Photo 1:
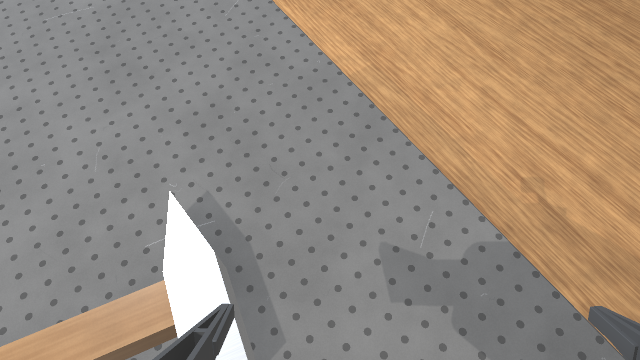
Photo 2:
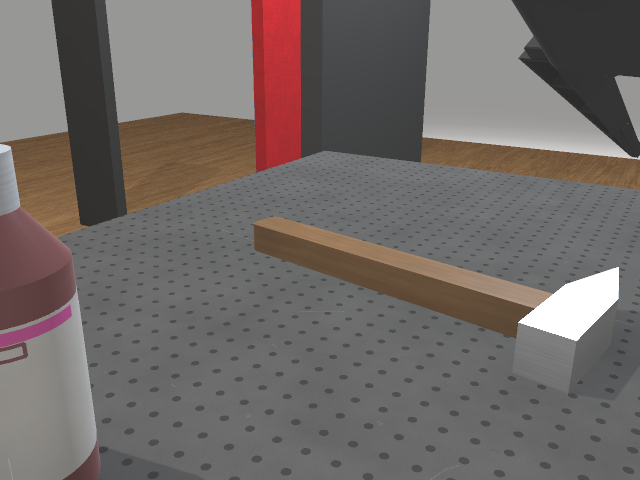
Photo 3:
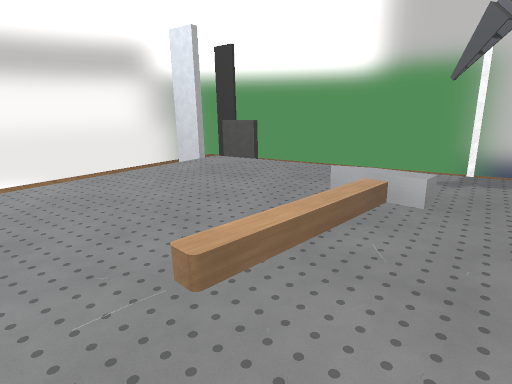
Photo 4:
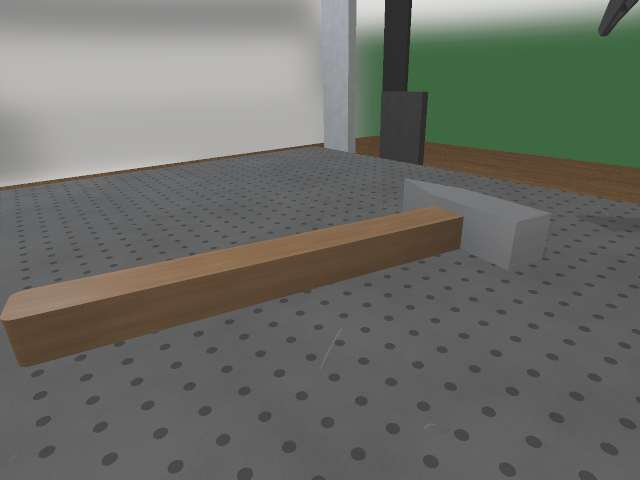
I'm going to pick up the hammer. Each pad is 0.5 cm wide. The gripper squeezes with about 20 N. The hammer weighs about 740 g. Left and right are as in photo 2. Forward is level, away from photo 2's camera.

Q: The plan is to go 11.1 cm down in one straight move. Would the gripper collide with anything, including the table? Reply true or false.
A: false
